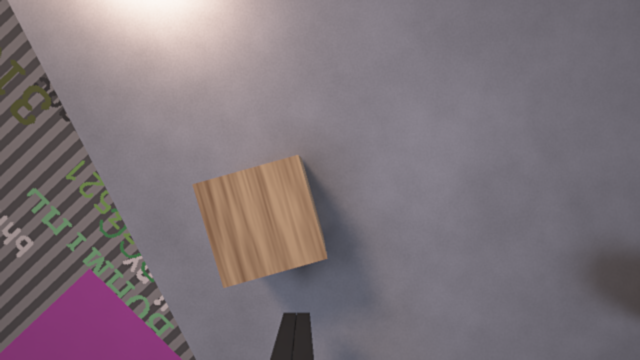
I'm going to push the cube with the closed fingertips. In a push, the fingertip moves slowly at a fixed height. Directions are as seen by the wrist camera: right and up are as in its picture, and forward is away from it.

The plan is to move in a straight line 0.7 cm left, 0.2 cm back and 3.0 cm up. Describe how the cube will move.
It slides along with almost no turn.

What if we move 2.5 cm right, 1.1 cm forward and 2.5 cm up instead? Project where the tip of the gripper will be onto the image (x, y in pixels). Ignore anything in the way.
(353, 257)
